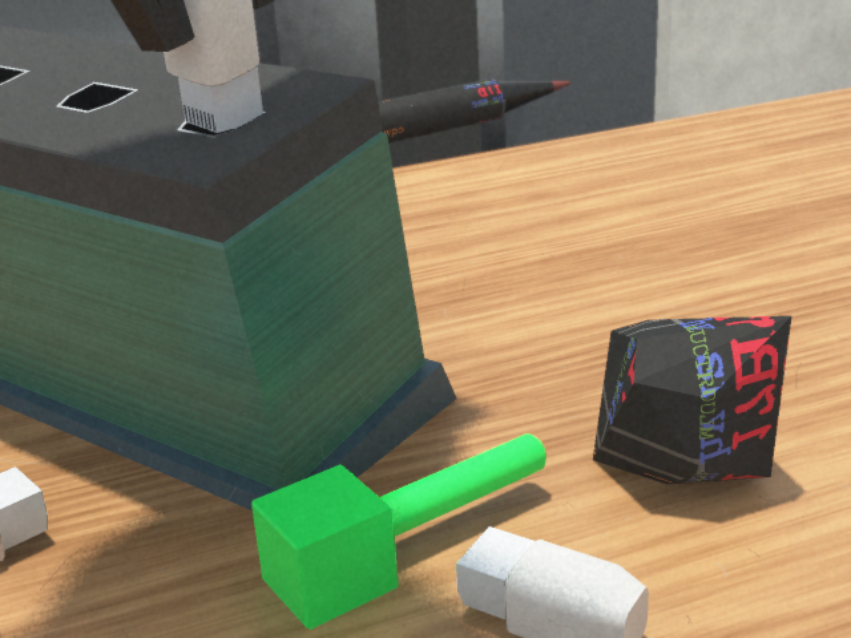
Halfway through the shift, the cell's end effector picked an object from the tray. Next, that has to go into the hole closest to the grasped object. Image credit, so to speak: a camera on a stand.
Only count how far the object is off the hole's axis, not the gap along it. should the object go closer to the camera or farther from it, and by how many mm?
farther from the camera, 1 mm

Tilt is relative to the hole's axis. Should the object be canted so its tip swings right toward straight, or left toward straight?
Right

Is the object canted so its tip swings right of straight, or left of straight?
Left

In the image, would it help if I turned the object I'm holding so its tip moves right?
Yes

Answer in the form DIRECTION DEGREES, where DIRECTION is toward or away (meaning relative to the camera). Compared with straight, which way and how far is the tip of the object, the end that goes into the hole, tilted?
away 4.4

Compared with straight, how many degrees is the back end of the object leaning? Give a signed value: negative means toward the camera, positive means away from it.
-4.4°

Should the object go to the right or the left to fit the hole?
It should go to the left.

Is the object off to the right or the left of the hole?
It's off to the right.
